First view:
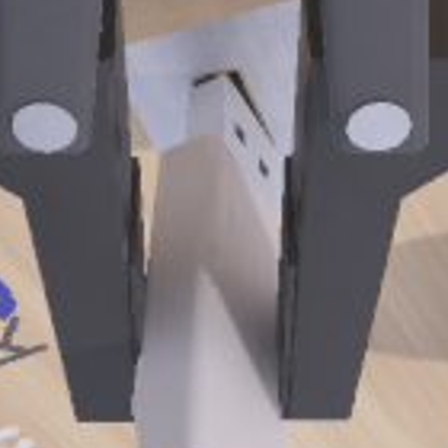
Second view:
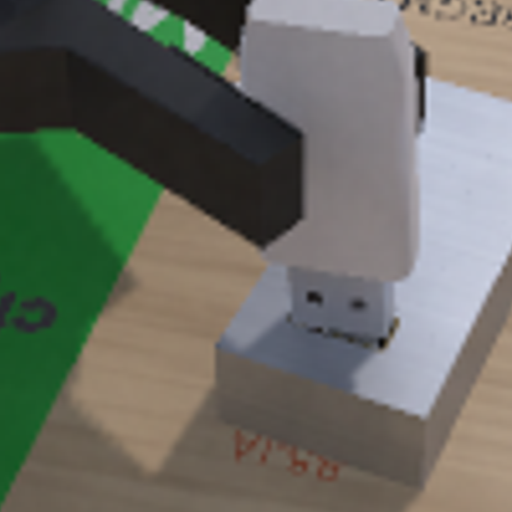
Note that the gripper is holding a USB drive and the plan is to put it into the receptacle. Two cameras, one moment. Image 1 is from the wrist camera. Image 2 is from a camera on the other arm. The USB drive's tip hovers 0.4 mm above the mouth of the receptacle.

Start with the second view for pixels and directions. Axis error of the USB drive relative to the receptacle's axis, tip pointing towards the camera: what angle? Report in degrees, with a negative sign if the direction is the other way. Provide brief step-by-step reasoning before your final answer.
Tip at (344, 318)
30 mm back along its center line: (332, 141)
If it were straight, that would be at (344, 139)
The difference has a component of 2.3 px towards the camera
At about 6.19 px/mm, that's 2.3 / 6.19 = 0.4 mm
Its tail end leans asin(0.4 / 30) = 1° that way, so its tip points away from the camera
Answer: -1
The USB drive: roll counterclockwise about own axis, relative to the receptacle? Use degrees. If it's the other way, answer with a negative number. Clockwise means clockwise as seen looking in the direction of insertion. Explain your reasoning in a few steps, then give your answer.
Across its tip, its midline runs from (296, 310) to (391, 326)
Matched to the receptacle, that would run from (299, 305) to (389, 331)
So it's rolled about 9° counterclockwise
Answer: 9
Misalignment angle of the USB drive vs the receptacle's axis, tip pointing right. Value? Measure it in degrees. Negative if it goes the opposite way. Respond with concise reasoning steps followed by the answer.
Tip at (344, 318)
30 mm back along its center line: (332, 141)
If it were straight, that would be at (344, 139)
The difference has a component of 11.6 px left
At about 8.95 px/mm, that's 11.6 / 8.95 = 1.3 mm
Its tail end leans asin(1.3 / 30) = 2° that way, so its tip points right
Answer: 2
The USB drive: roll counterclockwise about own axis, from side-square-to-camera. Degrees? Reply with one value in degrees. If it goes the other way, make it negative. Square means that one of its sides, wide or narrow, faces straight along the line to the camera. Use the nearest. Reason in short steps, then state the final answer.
Across its tip, its midline runs from (296, 310) to (391, 326)
Square to the camera, that would run from (294, 323) to (393, 313)
So it's rolled about 19° clockwise
Answer: -19
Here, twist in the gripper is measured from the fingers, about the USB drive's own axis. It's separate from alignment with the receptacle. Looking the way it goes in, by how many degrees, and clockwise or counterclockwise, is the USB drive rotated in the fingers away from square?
It's rotated 29° counterclockwise away from square.
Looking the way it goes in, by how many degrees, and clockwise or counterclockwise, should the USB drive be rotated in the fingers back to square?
It should be rotated 29° clockwise back to square.
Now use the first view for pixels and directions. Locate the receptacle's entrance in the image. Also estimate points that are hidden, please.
(235, 118)
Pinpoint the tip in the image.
(235, 121)
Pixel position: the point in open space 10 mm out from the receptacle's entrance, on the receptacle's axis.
(234, 187)
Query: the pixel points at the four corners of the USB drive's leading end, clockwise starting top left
(188, 87), (226, 72), (279, 153), (242, 167)
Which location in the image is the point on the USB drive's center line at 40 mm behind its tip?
(214, 420)
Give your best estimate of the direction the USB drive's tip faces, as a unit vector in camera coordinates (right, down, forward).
[0.05, -0.83, 0.55]
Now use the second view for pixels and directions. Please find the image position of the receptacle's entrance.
(344, 320)
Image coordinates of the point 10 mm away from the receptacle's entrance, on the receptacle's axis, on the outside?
(344, 264)
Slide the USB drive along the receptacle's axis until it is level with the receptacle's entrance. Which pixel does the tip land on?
(344, 320)
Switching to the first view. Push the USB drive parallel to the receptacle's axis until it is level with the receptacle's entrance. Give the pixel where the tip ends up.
(235, 118)
